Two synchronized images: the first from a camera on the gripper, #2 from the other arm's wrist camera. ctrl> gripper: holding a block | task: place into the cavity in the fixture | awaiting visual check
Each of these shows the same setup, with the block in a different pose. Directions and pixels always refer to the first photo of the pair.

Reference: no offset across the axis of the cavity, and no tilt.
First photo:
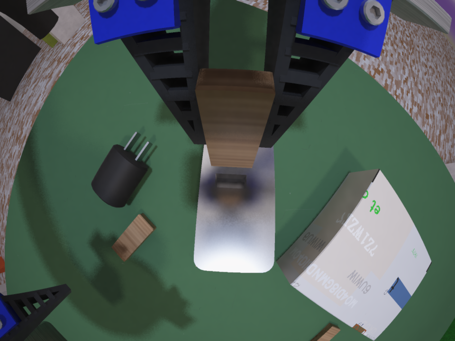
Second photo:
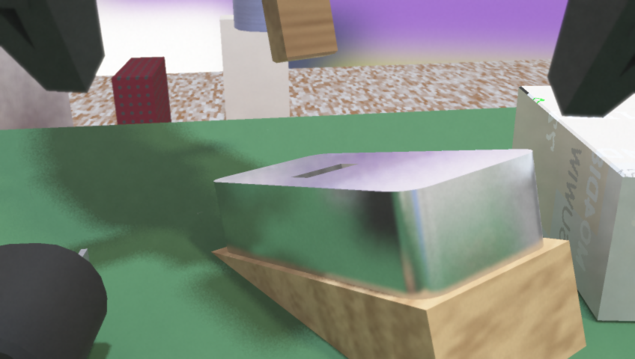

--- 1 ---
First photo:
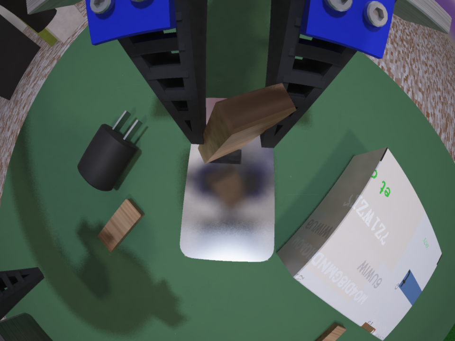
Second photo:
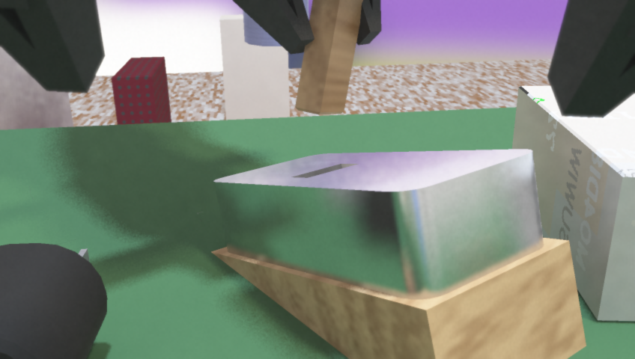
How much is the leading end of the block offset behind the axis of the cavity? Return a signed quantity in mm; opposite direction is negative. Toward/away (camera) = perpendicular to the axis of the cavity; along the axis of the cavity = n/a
-4

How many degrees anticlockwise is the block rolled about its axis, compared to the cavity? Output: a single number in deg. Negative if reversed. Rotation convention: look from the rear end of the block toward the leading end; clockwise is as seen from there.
+31

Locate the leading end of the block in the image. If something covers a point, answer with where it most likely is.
(219, 148)

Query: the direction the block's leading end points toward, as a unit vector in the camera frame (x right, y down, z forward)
[-0.24, 0.10, 0.97]
